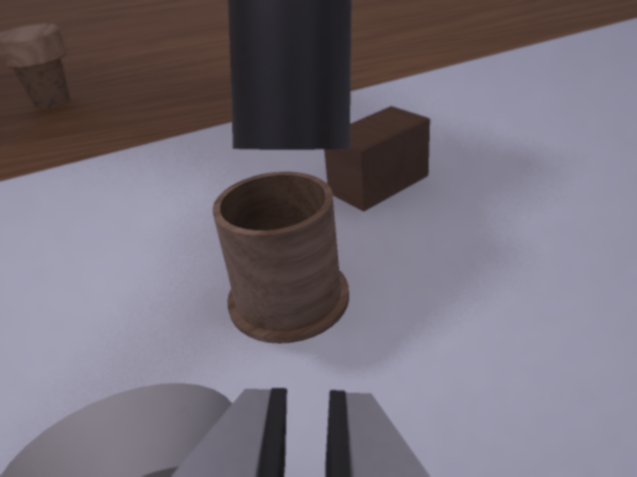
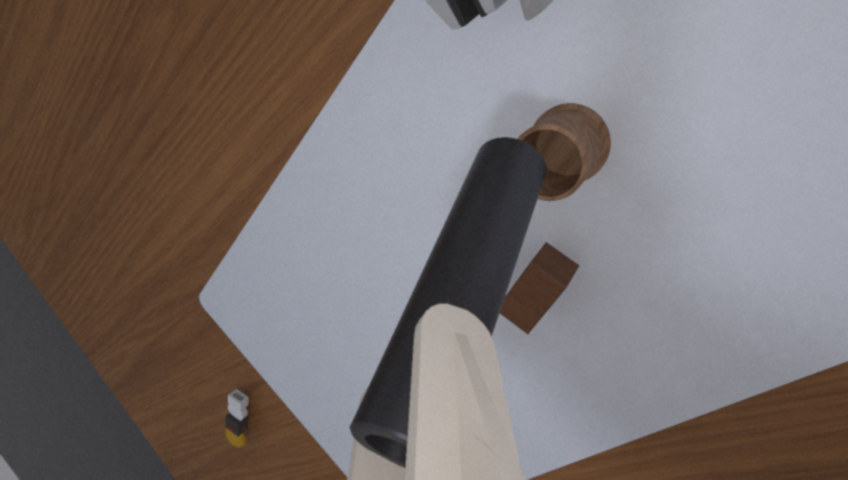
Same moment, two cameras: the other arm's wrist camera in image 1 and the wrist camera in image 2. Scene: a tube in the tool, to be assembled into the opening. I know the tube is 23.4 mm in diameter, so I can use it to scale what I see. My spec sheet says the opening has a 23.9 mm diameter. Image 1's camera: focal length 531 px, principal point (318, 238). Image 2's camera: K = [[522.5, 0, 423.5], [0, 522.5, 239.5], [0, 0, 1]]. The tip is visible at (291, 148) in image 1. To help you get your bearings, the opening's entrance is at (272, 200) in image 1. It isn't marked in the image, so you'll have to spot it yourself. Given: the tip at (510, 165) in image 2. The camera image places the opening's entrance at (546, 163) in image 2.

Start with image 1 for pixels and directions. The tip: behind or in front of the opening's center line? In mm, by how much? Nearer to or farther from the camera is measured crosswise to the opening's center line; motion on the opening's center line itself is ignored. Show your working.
Image 1: tip at (291, 148), opening at (272, 200)
Image 2: tip at (510, 165), opening at (546, 163)
Let g be the gap along the axis, d the offset away from image 1's camera, and s the offset to the right in image 1
s ≈ 5.6 mm
In image 1 it looks 9.7 mm out along the axis: 0.86 g + 0.51 d - 0.01 s = 9.7
In image 2 it looks -7.5 mm across the axis (down is positive): 0.95 d - 0.31 s = -7.5
Solving: g = 14.9 mm, d = -6.1 mm
Final answer: In front, 6.1 mm
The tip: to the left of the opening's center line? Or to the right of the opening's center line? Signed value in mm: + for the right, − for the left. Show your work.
Tip at (291, 148), opening at (272, 200)
Gap along the axis ≈ 14.8 mm
Pushed straight in, it lands at (299, 210)
Its miss has a component of 25.5 px to the right
Scale that way ≈ 4.53 px/mm
Offset = 25.5 / 4.53 = 5.6 mm
Final answer: 5.6
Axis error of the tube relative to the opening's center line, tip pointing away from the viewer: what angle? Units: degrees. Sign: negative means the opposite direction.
-24
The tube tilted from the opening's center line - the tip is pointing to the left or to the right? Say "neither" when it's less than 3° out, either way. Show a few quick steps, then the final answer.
Tip at (291, 148)
20 mm back along its center line: (290, 43)
If it were straight, that would be at (278, 46)
The difference has a component of 14.5 px to the right
At about 5.37 px/mm, that's 14.5 / 5.37 = 2.7 mm
Its tail end leans asin(2.7 / 20) = 8° that way, so its tip points to the left
Final answer: Left
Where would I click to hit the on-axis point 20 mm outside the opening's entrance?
(258, 116)
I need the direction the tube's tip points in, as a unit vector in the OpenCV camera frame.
[0.00, 0.98, 0.19]
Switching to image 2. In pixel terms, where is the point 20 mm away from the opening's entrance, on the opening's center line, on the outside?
(528, 180)
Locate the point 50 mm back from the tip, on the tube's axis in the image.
(462, 285)
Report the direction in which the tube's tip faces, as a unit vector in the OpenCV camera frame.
[0.36, -0.73, 0.58]
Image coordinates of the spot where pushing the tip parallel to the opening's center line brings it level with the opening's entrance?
(525, 154)
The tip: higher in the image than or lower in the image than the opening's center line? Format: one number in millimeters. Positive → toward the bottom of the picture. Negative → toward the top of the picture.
-2.2
